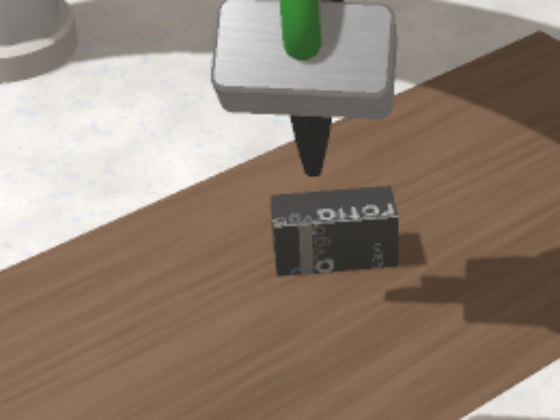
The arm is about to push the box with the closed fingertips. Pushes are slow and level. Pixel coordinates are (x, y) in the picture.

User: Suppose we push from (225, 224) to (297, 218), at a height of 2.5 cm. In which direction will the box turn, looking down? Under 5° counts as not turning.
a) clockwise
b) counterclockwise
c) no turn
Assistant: c
